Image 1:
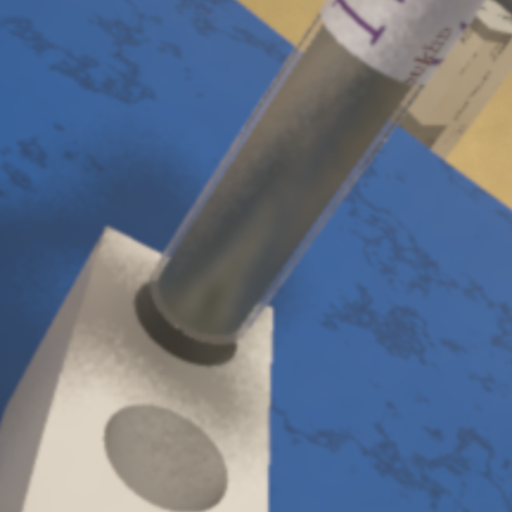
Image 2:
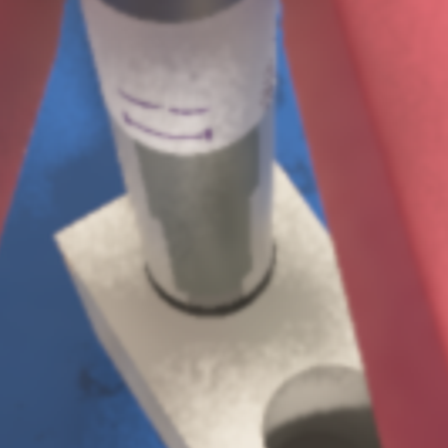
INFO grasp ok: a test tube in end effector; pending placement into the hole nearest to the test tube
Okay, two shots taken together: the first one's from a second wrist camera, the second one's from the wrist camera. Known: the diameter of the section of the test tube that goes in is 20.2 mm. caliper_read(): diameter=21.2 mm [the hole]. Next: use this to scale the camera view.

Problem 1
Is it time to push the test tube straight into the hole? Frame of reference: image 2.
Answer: Yes. It's lined up and straight, so slide it straight in.
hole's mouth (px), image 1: (186, 321)
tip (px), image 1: (196, 306)
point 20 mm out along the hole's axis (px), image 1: (236, 248)
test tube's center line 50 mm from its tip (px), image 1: (338, 97)
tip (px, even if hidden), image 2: (208, 246)
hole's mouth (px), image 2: (209, 254)
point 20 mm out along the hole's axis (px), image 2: (204, 210)
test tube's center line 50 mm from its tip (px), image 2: (192, 112)
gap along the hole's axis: 4.7 mm
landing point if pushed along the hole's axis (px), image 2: (209, 256)
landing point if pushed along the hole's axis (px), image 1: (185, 322)

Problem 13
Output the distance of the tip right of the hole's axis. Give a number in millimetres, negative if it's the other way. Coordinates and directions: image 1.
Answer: -0.1
